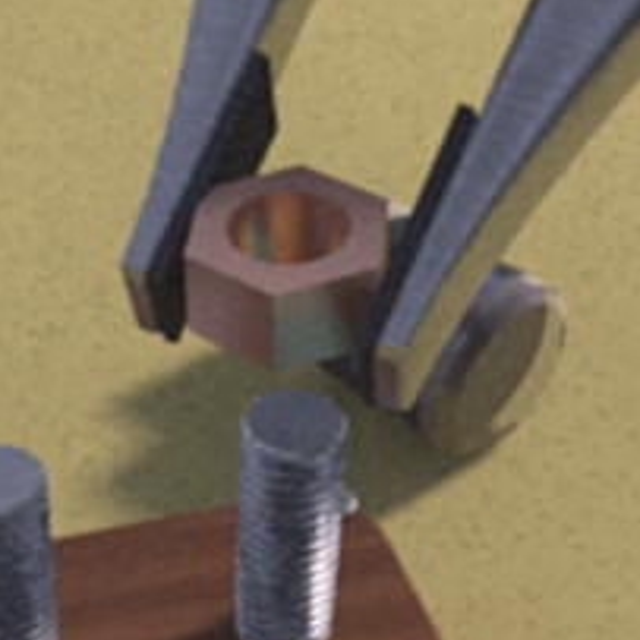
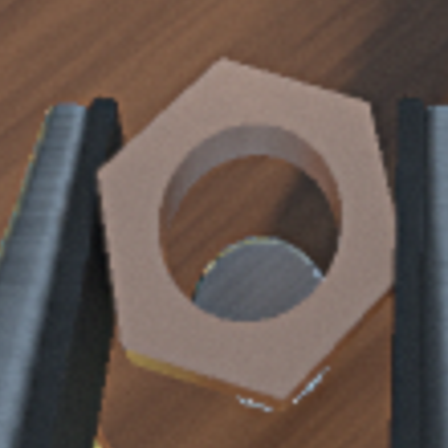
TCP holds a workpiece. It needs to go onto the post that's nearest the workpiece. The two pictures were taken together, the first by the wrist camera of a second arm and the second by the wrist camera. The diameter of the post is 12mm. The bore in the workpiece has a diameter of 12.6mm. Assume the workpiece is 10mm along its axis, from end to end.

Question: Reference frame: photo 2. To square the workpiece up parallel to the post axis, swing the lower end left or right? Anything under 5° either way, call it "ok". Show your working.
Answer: Lower end at [253, 244]
10 mm back along its center line: [251, 220]
If it were straight, that would be at [246, 227]
The difference has a component of 4.3 px right
At about 14.66 px/mm, that's 4.3 / 14.66 = 0.3 mm
Its upper end leans asin(0.3 / 10) = 2° that way, so its lower end points left
So: ok

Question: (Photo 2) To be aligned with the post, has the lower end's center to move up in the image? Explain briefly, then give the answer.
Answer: Lower end at [253, 244], post at [258, 314]
Gap along the axis ≈ 18.2 mm
Pushed straight on, it lands at [263, 270]
Its miss has a component of 44.5 px up in the image
Scale that way ≈ 13.45 px/mm
Offset = 44.5 / 13.45 = 3.3 mm
So: No
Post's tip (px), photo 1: [294, 420]
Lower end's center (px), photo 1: [288, 306]
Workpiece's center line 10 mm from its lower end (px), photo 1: [288, 228]
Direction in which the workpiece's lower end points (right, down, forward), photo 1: [0.09, 0.72, 0.69]
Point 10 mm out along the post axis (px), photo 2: [252, 304]
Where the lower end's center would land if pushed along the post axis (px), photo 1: [281, 437]

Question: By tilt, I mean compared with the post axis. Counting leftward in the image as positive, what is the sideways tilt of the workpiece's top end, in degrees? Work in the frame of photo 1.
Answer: 3°

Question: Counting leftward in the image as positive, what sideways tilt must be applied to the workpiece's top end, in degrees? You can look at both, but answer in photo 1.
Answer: -3°
